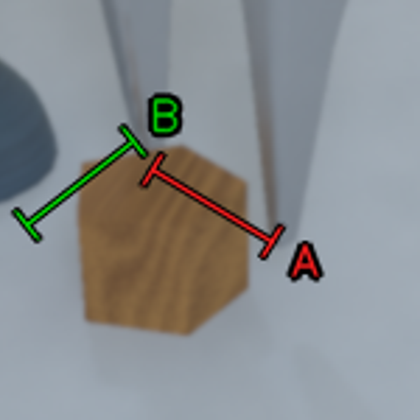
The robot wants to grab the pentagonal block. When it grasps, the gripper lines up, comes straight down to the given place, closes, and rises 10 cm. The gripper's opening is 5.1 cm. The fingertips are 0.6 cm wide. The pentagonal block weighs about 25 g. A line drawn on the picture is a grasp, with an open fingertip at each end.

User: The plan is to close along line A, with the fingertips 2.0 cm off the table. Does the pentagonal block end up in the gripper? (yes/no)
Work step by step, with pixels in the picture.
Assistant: Open fingertips: (152, 169) and (271, 241)
Way in: clear.
The fingers overlap it by 1.2 cm from their tips.
Width at the pads: 3.0 cm
Once gripped, the pads press on it about 20° from head-on.
Weight: about 25 g
Center of mass: (157, 239), 1.8 cm horizontally from the middle of where it's gripped
The pads can hold that.
Answer: yes
